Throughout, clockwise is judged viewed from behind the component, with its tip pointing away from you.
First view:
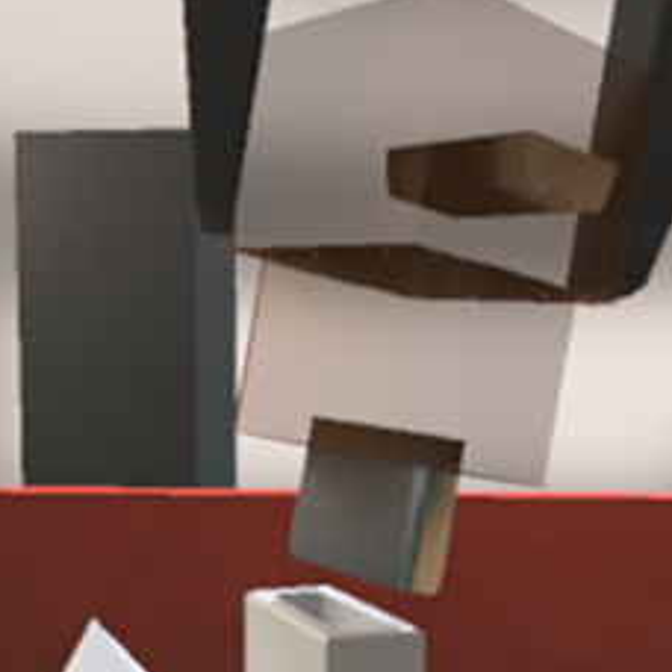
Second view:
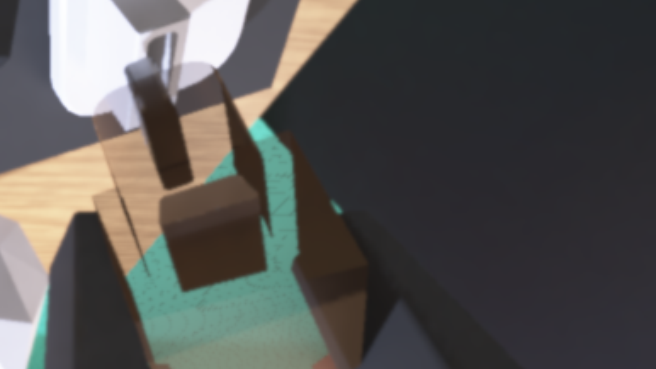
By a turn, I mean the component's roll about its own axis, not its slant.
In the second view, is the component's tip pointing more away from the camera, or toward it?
Away

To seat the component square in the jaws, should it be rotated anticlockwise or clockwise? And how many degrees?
31° clockwise
